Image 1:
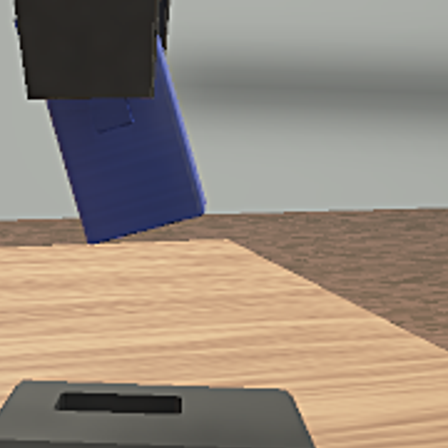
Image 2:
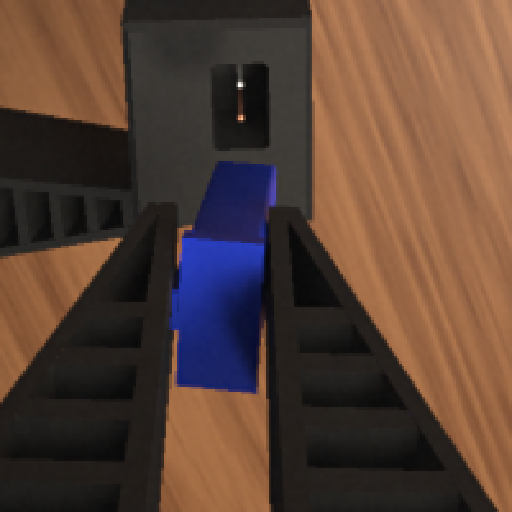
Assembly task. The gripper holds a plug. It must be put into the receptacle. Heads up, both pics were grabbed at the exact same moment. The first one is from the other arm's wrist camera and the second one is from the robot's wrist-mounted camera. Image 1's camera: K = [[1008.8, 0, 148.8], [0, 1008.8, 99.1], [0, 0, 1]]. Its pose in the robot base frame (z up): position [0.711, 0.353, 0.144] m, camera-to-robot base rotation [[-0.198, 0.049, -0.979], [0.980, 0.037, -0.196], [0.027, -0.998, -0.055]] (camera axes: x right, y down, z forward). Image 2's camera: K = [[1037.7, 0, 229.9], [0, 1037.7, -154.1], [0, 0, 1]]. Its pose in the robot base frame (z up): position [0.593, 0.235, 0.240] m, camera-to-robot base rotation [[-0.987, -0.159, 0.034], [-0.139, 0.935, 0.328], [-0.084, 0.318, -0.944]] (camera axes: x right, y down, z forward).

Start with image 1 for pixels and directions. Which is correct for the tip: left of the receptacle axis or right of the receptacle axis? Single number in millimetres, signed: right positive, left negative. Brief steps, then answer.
Tip at (148, 224), receptacle at (119, 403)
Gap along the axis ≈ 22.3 mm
Pushed straight in, it lands at (143, 404)
Its miss has a component of 24.1 px right
Scale that way ≈ 8.05 px/mm
Offset = 24.1 / 8.05 = 3.0 mm
Answer: 3.0
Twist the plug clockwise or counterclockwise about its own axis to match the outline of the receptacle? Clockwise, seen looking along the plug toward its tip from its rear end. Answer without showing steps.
Counterclockwise
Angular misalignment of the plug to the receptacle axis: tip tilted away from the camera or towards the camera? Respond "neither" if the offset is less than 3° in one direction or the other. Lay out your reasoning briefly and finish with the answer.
If it were straight, the plug would be seen about 85° from end-on
It's seen about 80° from end-on
Its rear end leans 85 - 80 = 5° towards the camera, so its tip points away from the camera
Answer: Away
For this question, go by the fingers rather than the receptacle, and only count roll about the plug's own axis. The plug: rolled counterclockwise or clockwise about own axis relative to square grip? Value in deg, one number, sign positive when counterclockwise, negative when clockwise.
-1
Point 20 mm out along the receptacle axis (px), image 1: (124, 241)
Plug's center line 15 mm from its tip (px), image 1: (115, 109)
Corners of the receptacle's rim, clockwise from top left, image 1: (61, 391), (182, 396), (182, 415), (52, 410)
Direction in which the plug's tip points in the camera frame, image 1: [0.27, 0.96, 0.06]
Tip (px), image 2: (244, 216)
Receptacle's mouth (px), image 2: (240, 107)
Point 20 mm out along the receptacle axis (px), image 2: (244, 187)
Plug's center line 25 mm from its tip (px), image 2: (223, 299)
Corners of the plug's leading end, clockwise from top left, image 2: (215, 159), (277, 164), (272, 273), (211, 267)
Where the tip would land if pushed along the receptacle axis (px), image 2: (240, 124)
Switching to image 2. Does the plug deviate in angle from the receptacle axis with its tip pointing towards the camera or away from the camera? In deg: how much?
Away, 18°
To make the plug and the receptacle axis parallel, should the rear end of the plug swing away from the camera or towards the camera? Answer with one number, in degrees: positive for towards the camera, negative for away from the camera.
-18
